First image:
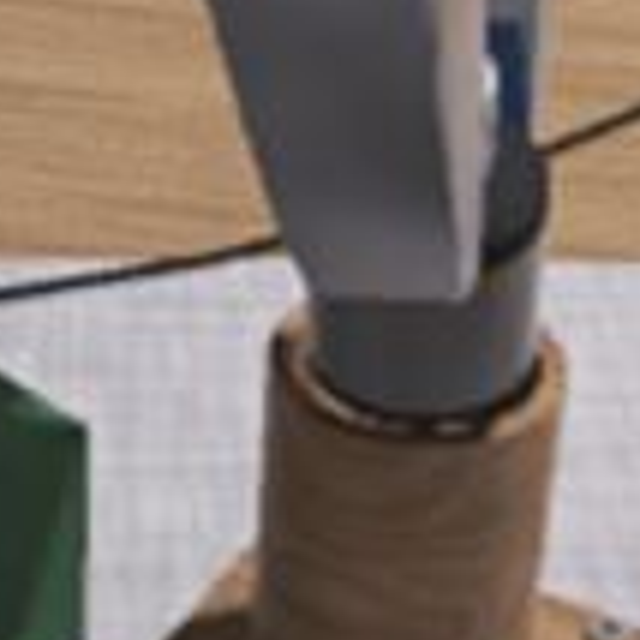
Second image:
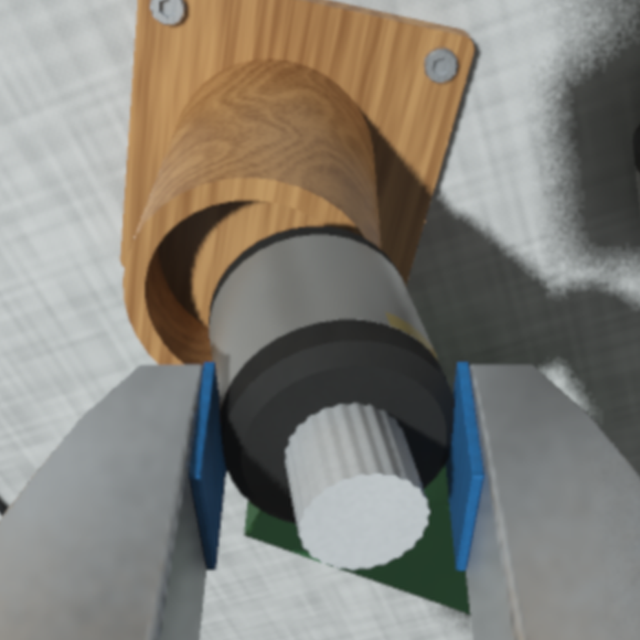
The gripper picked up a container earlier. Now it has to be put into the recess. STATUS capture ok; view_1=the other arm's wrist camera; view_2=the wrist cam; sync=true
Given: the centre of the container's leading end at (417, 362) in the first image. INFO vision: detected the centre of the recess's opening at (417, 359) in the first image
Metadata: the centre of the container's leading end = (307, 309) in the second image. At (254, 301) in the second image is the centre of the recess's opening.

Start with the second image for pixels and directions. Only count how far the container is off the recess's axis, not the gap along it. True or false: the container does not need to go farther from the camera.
False
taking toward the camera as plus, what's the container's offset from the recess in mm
+2.5 mm
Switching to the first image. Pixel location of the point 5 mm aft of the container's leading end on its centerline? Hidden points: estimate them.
(419, 333)
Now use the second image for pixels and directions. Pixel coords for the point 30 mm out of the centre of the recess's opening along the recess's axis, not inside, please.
(237, 427)
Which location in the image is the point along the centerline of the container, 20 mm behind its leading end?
(329, 391)
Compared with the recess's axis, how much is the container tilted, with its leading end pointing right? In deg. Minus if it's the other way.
-9
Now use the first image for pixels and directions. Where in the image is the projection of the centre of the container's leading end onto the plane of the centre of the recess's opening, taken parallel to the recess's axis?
(414, 394)
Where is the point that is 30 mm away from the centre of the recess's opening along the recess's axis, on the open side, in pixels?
(437, 154)
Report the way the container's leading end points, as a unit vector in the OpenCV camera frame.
[0.05, 0.71, 0.70]
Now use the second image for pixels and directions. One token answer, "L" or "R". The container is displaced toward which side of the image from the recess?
R
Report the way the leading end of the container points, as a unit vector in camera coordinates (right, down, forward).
[-0.17, -0.61, 0.77]
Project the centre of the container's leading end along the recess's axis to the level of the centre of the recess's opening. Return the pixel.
(307, 292)
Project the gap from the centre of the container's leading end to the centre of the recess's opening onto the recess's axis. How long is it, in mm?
4.8 mm
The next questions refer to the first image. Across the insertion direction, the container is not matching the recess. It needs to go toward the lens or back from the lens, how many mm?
Back from the lens, 8.1 mm.
